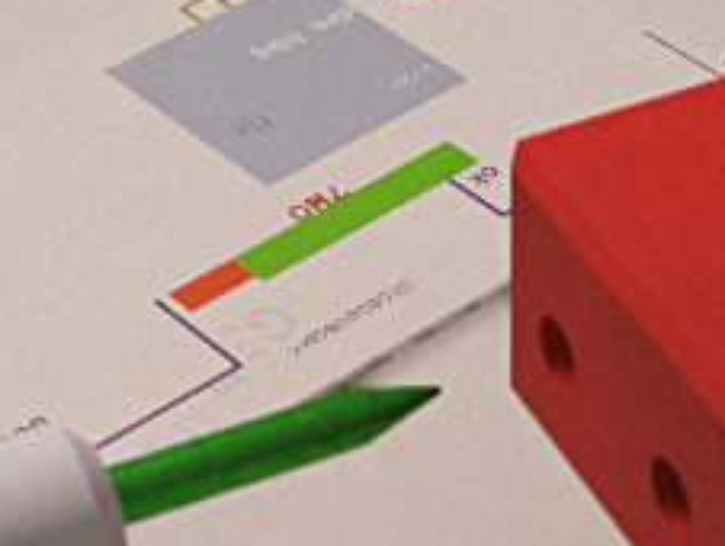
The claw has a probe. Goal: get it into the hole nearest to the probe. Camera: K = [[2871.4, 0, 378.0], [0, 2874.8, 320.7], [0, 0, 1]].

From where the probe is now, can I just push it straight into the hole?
Yes. It's lined up and straight, so guide it straight in.
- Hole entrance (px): (557, 352)
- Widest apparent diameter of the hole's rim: 79 px
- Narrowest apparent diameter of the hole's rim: 28 px
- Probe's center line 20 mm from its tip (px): (198, 469)
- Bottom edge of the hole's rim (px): (569, 390)
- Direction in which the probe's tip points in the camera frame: [0.91, -0.29, 0.30]
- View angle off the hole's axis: 69°
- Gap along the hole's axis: 10 mm
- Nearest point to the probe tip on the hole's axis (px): (440, 391)
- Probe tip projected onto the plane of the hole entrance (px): (557, 350)
